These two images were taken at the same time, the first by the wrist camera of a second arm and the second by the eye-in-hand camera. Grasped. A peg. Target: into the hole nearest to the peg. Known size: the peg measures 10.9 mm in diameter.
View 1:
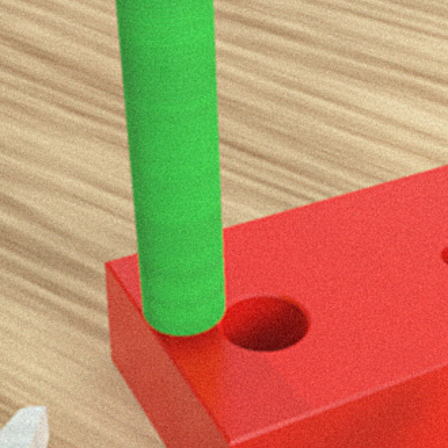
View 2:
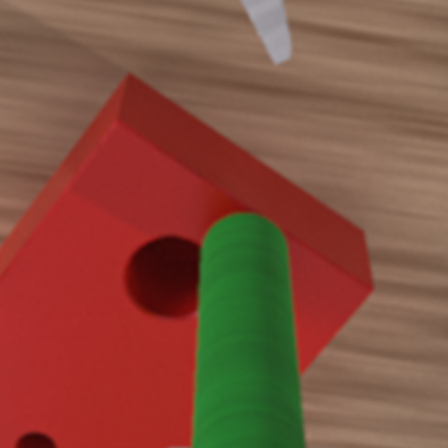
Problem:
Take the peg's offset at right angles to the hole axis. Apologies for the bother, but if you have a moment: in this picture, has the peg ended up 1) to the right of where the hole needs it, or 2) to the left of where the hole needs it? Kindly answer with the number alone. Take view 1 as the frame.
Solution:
2

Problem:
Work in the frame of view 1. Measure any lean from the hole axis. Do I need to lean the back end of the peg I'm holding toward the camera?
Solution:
No.

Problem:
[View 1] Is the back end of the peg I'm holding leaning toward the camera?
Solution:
Yes.

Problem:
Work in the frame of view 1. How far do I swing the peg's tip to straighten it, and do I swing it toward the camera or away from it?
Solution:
2°, toward the camera

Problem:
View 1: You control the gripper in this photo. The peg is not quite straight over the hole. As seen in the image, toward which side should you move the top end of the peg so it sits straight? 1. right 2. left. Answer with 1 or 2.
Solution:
1
